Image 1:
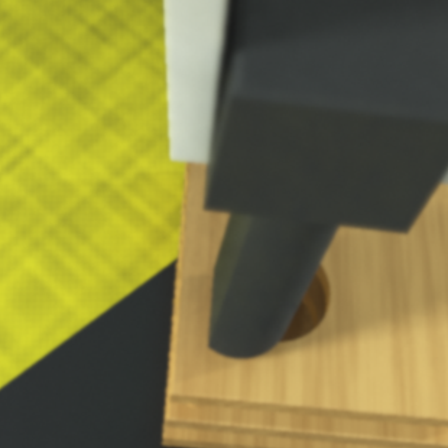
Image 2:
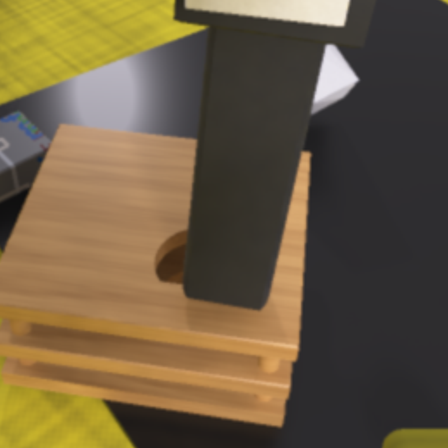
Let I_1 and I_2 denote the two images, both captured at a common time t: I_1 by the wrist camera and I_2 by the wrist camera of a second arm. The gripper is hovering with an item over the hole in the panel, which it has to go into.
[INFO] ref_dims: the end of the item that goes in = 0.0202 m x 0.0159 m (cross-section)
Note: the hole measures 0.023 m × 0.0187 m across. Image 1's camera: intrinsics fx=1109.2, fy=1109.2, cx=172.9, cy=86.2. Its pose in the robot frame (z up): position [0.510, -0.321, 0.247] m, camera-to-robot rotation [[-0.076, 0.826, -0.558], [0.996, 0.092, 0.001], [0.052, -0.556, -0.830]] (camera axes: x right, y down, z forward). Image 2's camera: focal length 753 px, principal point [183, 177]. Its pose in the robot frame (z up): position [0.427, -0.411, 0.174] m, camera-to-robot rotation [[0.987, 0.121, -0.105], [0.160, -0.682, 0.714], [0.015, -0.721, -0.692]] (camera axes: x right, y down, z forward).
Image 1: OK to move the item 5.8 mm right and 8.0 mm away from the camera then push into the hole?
Not yet. Swing the item's back end 2.5° left and 2.2° away from the camera, pivoting on its leading end. Then make that move, and guide it straight in.
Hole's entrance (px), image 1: [275, 288]
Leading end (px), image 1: [239, 310]
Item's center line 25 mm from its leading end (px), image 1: [257, 263]
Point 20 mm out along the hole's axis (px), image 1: [288, 246]
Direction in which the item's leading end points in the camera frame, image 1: [-0.08, 0.51, 0.85]
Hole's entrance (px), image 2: [202, 263]
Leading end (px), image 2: [226, 284]
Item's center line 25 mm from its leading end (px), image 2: [239, 207]
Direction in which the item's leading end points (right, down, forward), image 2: [-0.07, 0.74, 0.67]
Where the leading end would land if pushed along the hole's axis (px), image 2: [225, 291]
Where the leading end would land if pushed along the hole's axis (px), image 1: [237, 315]
